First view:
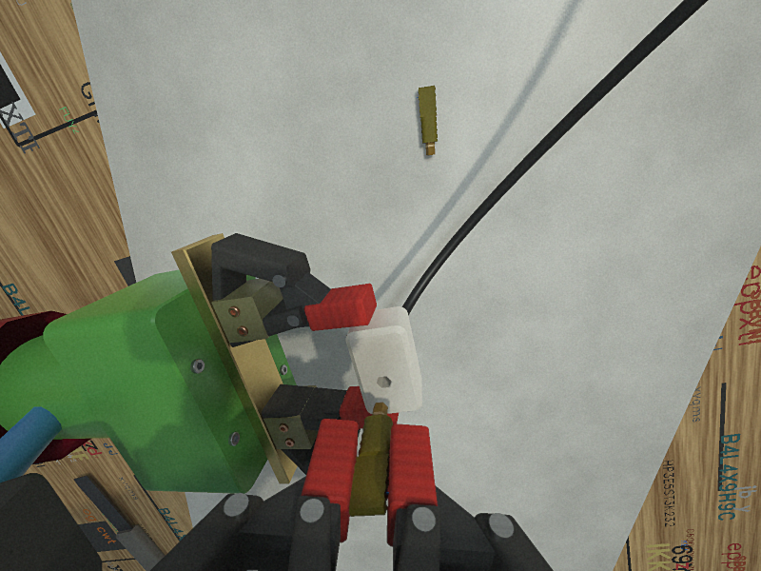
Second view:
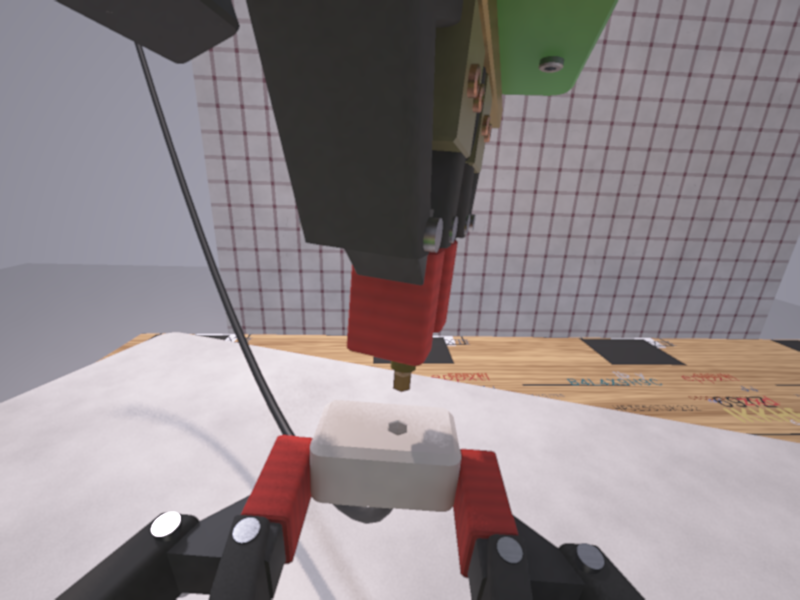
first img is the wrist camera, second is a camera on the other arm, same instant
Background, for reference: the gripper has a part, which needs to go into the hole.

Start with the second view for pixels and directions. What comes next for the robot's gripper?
It's lined up and straight, so slide it straight in.
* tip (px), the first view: (380, 407)
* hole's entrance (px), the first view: (383, 382)
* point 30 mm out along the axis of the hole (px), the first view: (374, 455)
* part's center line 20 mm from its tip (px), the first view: (373, 462)
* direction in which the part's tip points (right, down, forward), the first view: [0.10, -0.38, 0.92]
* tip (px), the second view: (401, 386)
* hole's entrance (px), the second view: (398, 427)
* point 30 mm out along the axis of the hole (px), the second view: (406, 318)
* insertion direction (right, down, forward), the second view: [-0.07, 0.94, 0.32]
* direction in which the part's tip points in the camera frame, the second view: [-0.07, 0.94, 0.32]
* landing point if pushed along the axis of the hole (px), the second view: (398, 427)
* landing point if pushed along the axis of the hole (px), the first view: (383, 382)
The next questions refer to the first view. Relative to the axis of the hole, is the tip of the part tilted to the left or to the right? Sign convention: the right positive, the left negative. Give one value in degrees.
0
